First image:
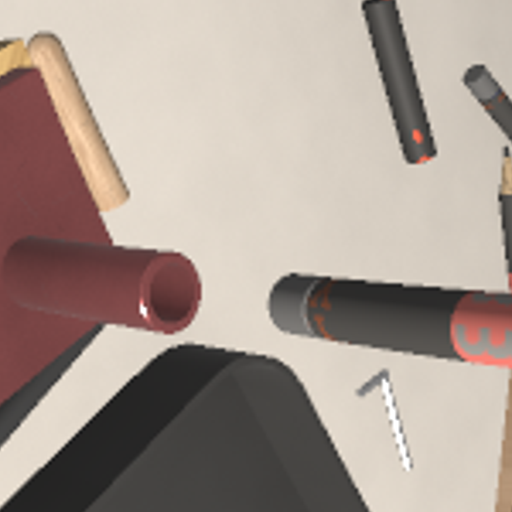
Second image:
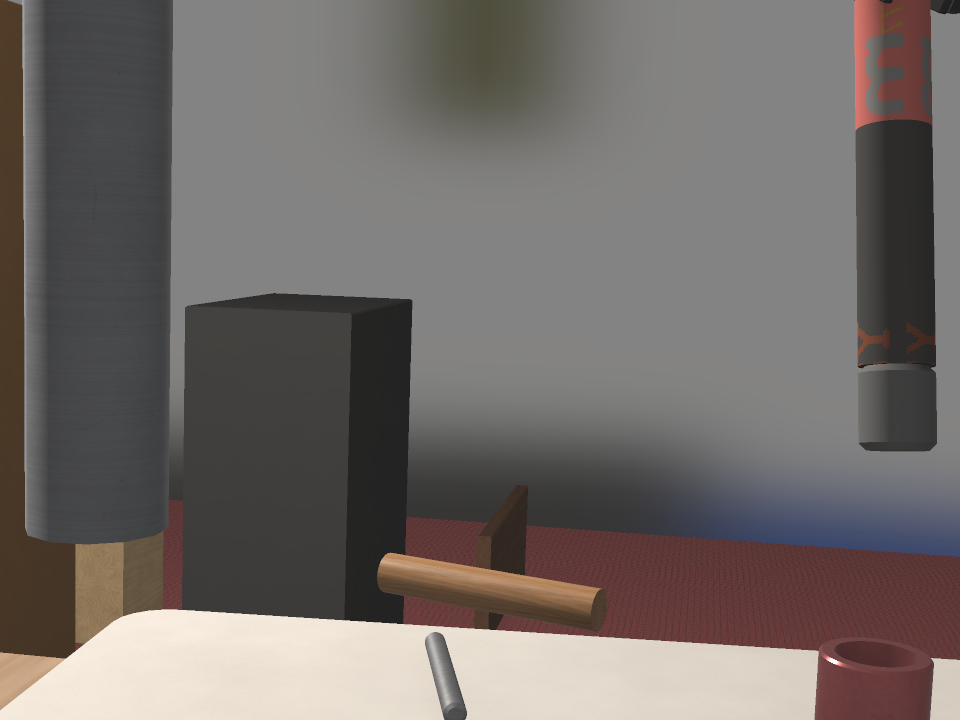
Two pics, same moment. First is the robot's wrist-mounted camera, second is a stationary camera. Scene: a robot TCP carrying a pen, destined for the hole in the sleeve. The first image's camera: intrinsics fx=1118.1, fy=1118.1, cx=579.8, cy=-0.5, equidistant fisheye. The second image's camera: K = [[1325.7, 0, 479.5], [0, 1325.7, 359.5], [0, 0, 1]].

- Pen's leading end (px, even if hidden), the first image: (289, 303)
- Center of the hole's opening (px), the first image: (172, 293)
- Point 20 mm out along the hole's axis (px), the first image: (245, 302)
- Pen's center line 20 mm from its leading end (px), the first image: (361, 313)
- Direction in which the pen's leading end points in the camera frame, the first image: [-0.77, 0.12, 0.63]
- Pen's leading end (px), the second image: (897, 450)
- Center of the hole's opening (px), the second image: (875, 653)
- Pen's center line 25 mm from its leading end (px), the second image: (895, 276)
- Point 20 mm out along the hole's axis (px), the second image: (884, 518)
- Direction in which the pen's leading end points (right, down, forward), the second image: [-0.02, 0.99, -0.10]
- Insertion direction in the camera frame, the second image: [-0.03, 0.99, 0.10]
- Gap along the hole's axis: 30.0 mm
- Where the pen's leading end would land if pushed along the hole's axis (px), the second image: (883, 656)
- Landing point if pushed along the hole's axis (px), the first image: (176, 289)
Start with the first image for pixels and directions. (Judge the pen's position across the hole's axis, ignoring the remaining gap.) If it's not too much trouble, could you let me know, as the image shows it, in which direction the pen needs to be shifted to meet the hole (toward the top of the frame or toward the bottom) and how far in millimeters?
Toward the bottom of the frame, 0.8 mm
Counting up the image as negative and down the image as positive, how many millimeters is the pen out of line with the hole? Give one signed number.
-0.8 mm
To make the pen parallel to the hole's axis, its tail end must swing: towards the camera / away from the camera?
Away
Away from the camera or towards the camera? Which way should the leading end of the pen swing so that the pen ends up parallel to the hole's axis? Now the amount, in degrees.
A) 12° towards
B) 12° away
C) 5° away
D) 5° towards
A
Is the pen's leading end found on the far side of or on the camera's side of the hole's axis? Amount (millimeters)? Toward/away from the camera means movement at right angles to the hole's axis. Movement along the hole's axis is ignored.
1.0 mm to the far side
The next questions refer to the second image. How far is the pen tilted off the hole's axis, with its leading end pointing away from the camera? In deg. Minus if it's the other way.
-11
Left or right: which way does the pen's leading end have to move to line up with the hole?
Left
